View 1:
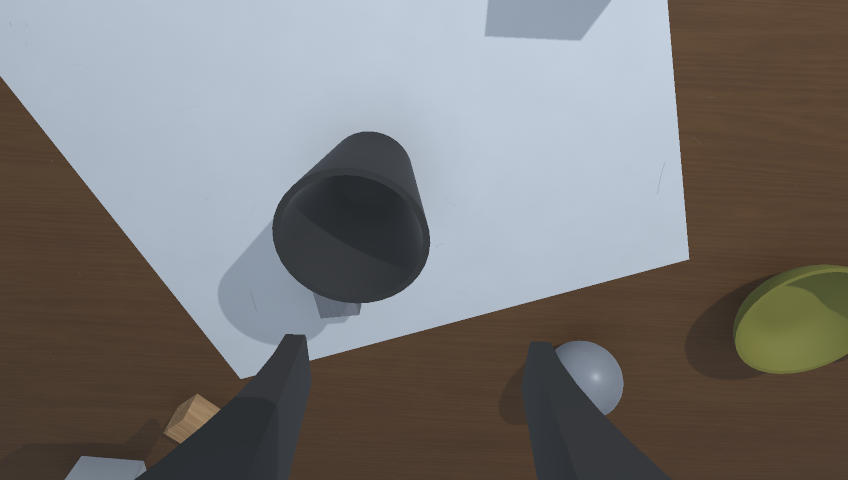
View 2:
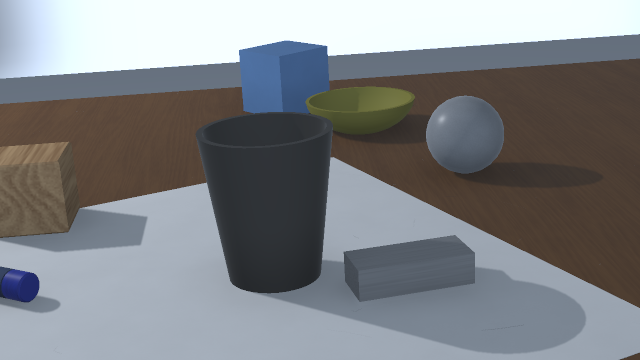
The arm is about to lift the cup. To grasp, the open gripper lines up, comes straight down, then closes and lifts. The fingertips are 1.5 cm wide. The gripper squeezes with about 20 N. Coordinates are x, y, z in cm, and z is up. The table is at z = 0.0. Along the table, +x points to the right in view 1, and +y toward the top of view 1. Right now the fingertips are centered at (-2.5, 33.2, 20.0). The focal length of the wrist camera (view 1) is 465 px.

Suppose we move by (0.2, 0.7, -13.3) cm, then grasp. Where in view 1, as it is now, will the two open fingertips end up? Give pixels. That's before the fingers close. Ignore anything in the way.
(374, 138) and (479, 141)

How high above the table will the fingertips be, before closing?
6.8 cm

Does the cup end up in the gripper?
No

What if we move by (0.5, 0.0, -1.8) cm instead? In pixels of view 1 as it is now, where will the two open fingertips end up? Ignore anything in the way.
(344, 306) and (532, 312)

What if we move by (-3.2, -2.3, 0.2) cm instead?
(191, 430) and (388, 436)
